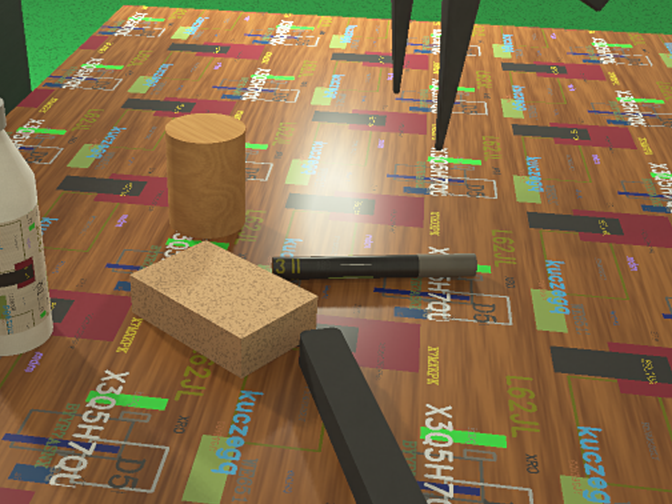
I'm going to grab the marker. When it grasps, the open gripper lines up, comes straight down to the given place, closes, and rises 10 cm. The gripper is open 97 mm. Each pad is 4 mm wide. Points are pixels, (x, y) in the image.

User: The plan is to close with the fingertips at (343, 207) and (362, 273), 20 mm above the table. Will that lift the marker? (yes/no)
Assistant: no
